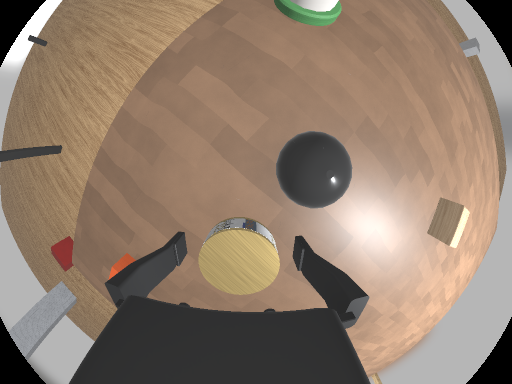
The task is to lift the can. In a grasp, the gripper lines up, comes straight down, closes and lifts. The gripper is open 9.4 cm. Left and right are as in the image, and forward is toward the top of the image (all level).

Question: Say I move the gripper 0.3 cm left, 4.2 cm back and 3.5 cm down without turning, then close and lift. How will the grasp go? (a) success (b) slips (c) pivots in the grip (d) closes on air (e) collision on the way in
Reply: a

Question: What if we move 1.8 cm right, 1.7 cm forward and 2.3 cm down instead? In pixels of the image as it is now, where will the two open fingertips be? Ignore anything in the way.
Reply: (209, 216) and (307, 218)

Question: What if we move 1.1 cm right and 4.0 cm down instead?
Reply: (207, 225) and (295, 227)

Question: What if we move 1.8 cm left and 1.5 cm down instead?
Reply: (174, 234) and (270, 239)

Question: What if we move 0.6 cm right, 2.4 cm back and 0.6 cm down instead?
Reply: (197, 262) and (296, 264)

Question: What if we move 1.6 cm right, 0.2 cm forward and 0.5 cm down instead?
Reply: (204, 239) and (309, 241)

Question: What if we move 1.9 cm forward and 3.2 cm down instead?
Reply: (194, 211) and (288, 213)
